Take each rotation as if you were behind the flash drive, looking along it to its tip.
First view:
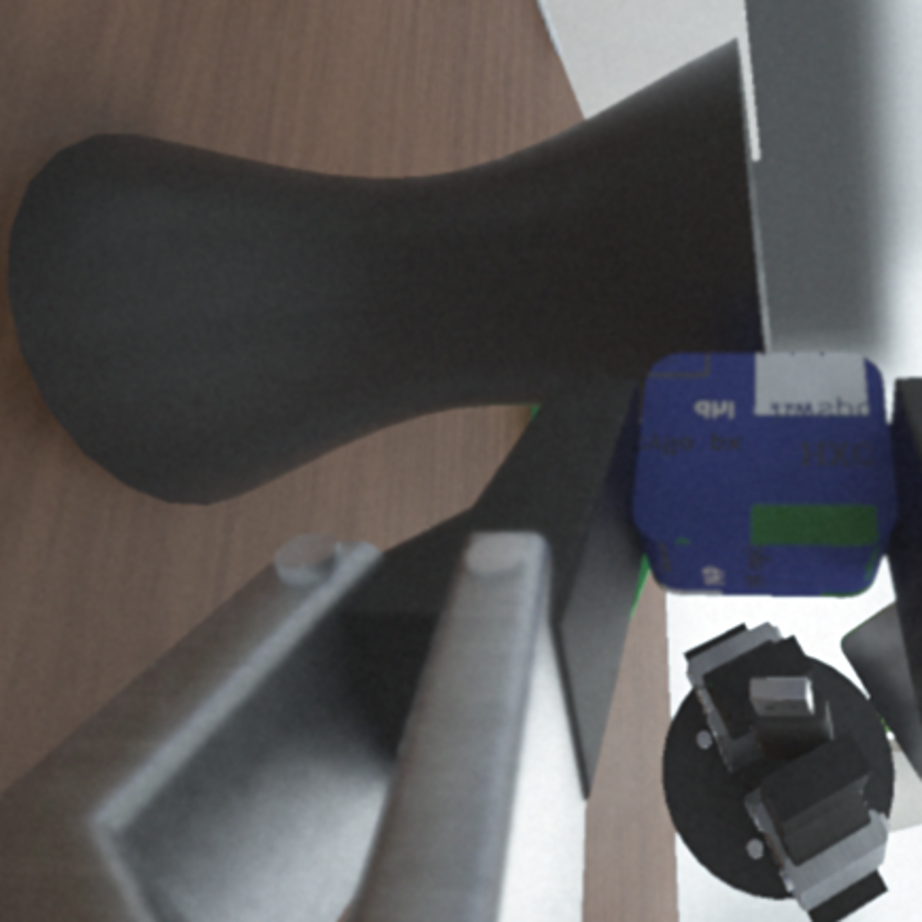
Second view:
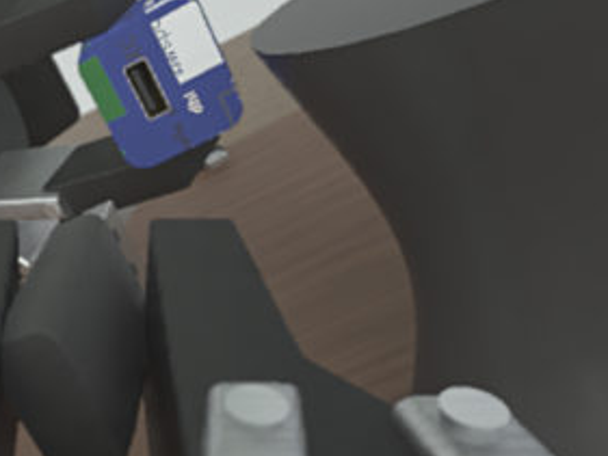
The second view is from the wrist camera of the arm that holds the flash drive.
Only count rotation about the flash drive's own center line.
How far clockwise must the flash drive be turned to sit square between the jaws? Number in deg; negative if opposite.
28
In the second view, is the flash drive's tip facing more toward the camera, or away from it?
away
